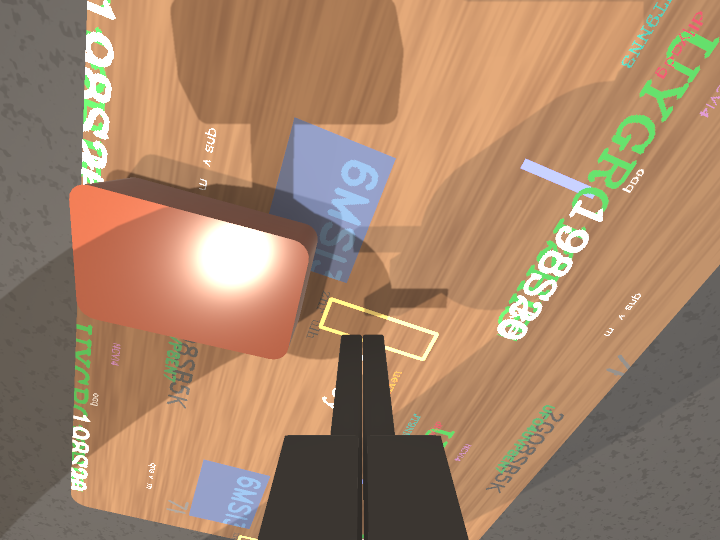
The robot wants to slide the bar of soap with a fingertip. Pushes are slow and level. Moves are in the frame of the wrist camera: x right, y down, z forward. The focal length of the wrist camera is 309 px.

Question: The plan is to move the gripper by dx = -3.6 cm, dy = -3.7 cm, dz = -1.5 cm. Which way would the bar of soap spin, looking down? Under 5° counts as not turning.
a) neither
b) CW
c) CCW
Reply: c

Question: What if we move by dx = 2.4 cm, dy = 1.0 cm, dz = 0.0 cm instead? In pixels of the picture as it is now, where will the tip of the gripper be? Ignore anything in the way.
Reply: [422, 367]
